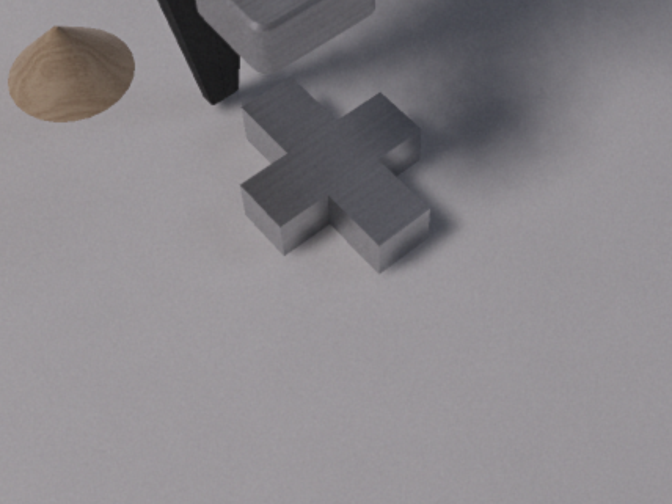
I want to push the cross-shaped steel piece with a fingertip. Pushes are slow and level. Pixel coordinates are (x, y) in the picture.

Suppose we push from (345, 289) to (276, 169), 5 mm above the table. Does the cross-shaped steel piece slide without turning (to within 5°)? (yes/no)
no
